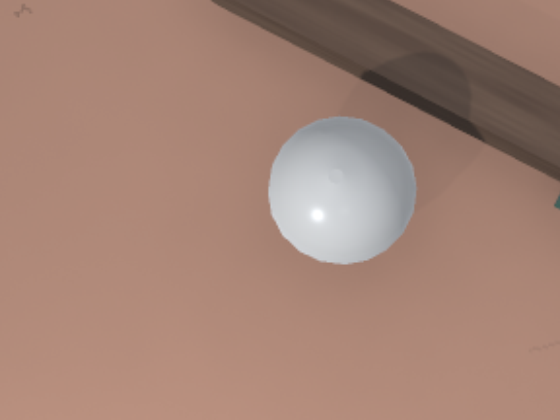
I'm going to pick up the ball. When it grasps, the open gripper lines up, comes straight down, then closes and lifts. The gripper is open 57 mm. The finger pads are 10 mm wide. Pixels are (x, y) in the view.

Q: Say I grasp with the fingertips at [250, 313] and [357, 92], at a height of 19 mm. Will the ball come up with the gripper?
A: Yes
